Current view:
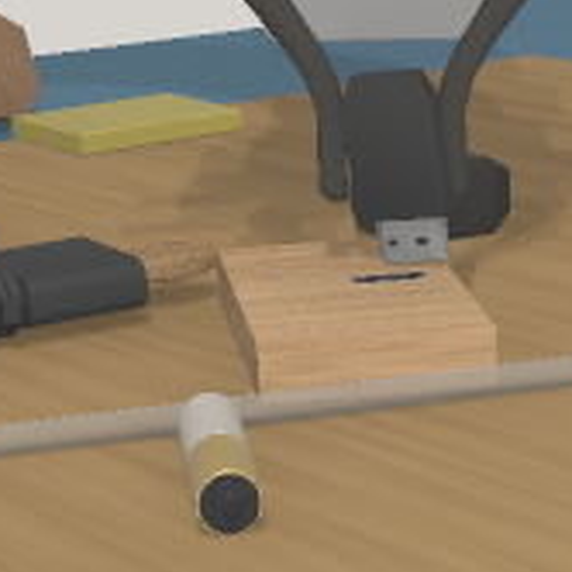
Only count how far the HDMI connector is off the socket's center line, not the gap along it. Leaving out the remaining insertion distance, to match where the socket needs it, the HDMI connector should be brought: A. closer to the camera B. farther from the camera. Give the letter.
A

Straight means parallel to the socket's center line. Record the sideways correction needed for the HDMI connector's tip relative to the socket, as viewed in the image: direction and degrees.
Left, 6°

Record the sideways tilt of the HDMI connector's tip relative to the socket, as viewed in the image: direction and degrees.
Right, 6°

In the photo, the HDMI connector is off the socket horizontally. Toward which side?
The right side

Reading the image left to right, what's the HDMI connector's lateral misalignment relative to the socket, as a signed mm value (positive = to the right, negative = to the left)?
+5.3 mm

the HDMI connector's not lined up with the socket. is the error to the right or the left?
to the right
